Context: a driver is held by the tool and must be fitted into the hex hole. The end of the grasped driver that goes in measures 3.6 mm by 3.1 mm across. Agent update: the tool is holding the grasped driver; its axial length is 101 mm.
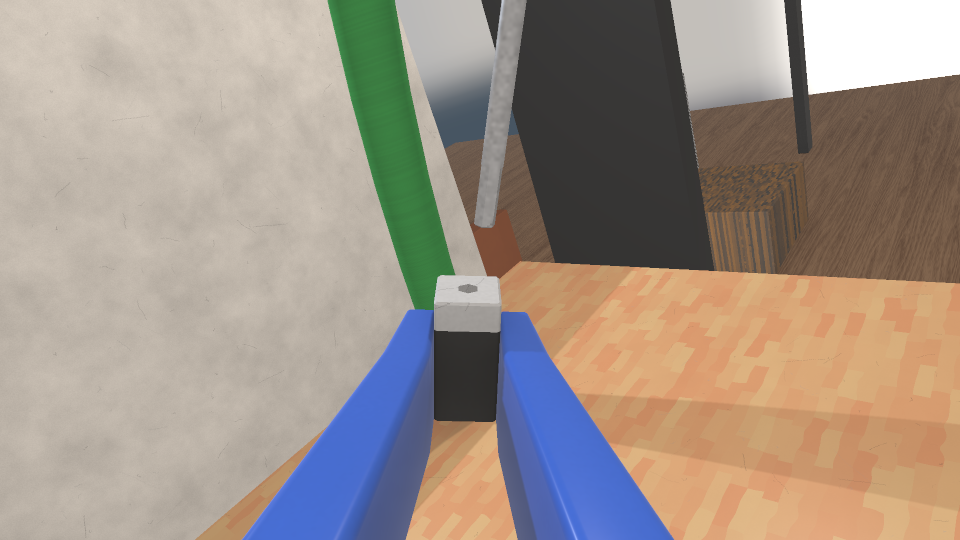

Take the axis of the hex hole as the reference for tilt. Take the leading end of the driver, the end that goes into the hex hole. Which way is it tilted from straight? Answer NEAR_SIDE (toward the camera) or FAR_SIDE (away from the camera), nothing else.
NEAR_SIDE
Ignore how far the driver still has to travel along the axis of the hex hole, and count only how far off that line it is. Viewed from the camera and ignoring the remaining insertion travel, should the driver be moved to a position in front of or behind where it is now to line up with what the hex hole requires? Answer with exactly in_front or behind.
behind
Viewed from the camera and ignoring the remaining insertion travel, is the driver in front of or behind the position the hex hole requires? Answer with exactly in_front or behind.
in_front
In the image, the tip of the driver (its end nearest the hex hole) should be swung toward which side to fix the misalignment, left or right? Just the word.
right
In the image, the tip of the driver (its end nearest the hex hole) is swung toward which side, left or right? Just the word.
left
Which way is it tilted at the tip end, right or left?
left
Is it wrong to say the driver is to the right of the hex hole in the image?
No
